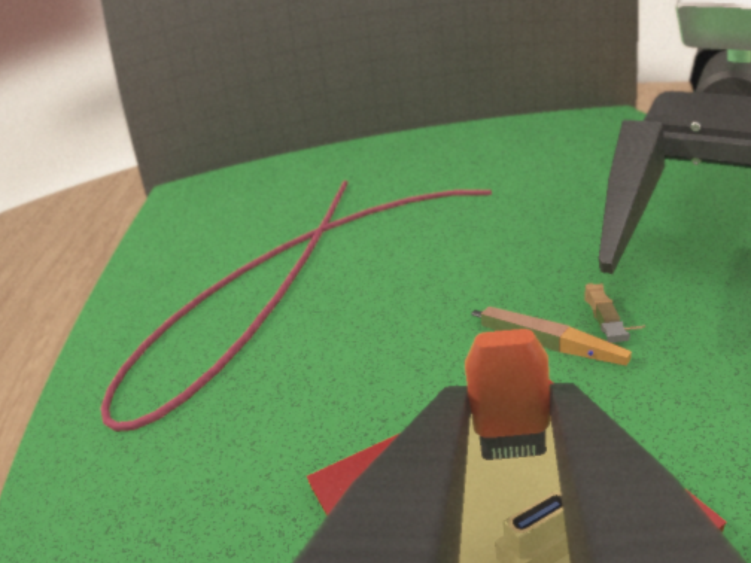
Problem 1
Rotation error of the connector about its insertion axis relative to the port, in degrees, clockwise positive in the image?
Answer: +31
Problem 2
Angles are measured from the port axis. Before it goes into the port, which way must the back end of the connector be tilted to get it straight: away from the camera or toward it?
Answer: The back end must be tilted 2° toward the camera.
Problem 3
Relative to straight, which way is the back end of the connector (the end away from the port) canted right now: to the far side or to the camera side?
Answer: Far side
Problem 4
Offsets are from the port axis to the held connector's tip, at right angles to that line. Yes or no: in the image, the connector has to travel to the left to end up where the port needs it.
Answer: No
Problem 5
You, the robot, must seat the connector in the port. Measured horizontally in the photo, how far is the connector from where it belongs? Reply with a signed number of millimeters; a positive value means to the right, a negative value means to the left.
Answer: -6.0 mm
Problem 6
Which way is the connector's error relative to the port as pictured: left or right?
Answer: Left
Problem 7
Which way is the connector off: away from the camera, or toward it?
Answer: away
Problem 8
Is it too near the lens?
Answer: No
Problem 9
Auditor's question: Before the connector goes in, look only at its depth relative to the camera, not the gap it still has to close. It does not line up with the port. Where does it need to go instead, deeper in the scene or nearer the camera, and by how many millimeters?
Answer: Nearer the camera, 1.6 mm
